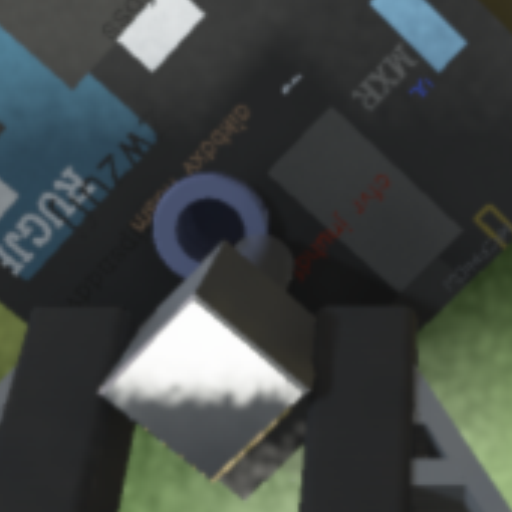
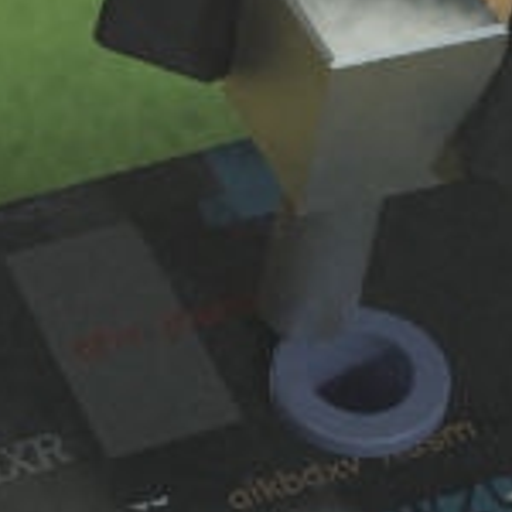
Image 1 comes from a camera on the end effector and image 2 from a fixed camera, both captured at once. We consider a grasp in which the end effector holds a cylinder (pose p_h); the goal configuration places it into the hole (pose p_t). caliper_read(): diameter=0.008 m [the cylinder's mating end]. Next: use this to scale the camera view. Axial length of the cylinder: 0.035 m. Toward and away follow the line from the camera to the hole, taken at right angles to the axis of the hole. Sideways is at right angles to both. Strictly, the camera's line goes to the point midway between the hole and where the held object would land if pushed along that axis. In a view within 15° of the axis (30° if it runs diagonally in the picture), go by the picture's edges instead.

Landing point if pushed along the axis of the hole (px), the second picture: (305, 311)
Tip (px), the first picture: (262, 263)
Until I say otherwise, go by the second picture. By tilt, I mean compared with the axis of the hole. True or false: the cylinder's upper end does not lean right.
false
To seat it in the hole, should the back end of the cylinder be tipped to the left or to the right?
left
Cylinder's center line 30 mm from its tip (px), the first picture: (212, 372)
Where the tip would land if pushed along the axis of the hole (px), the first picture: (262, 262)
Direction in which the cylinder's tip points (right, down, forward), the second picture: [-0.09, 0.68, 0.73]
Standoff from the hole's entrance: 0.5 mm
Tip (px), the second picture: (306, 308)
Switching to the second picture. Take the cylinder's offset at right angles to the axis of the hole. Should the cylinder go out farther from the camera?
No
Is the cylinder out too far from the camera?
Yes
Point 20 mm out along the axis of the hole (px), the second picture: (389, 202)
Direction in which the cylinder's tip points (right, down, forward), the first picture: [0.00, -0.36, 0.93]
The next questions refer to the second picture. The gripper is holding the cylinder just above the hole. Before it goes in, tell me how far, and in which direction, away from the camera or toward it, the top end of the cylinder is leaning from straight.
4 degrees, away from the camera
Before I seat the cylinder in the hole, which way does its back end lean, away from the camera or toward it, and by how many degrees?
Away from the camera, by 4 degrees.
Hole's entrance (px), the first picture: (210, 231)
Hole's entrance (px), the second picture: (361, 371)
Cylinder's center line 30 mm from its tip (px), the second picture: (367, 29)
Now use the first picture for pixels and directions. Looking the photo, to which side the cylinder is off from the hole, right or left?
Right
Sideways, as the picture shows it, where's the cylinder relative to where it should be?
Too far right
